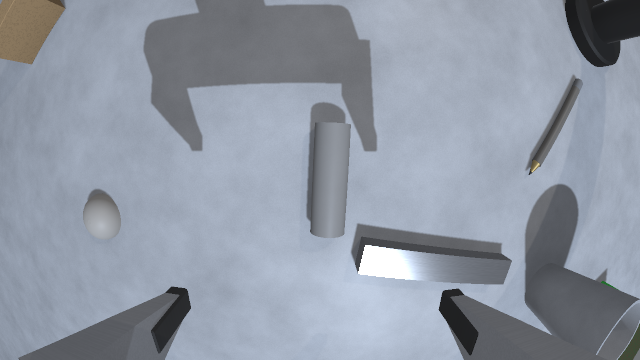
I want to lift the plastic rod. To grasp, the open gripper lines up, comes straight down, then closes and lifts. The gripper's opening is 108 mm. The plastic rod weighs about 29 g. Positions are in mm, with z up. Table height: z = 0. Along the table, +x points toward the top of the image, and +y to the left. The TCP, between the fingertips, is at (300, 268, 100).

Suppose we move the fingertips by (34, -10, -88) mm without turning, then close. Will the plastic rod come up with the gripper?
Yes.

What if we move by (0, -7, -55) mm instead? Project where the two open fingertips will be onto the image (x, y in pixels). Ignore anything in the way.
(236, 252) and (415, 253)

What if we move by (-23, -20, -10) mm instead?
(245, 330) and (459, 322)

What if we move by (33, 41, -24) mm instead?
(131, 209) and (342, 216)

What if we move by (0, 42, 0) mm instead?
(116, 286) and (344, 308)

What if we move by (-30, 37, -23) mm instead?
(157, 313) and (346, 329)

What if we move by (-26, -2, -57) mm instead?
(233, 288) and (402, 289)

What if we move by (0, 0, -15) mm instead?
(201, 282) and (428, 284)

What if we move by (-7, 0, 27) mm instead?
(168, 349) and (461, 351)
